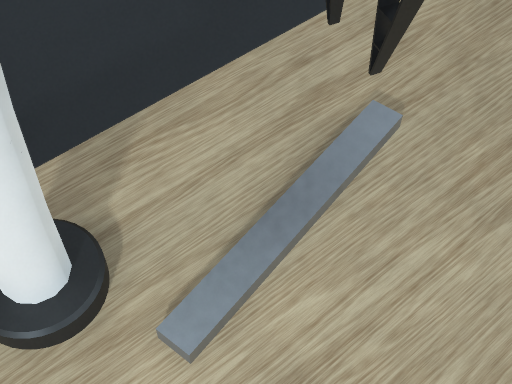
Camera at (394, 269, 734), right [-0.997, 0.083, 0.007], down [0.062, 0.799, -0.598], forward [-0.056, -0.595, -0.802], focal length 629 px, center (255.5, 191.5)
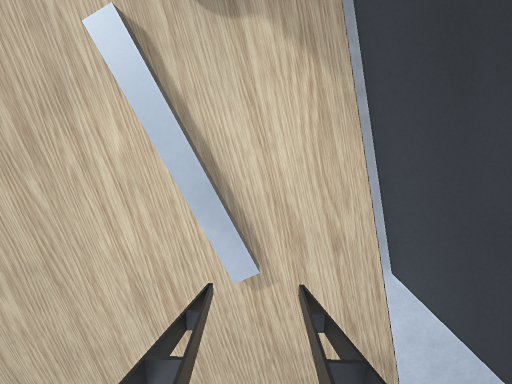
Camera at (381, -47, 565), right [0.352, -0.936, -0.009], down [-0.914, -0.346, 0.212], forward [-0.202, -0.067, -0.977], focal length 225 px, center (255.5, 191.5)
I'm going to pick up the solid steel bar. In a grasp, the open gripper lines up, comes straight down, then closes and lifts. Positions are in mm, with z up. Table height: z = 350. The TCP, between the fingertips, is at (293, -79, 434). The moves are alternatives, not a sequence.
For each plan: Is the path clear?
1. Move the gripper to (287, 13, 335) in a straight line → No.
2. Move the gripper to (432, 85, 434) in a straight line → Yes.
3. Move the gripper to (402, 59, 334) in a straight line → No.
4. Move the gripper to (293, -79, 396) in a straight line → Yes.
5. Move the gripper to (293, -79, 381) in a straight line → Yes.
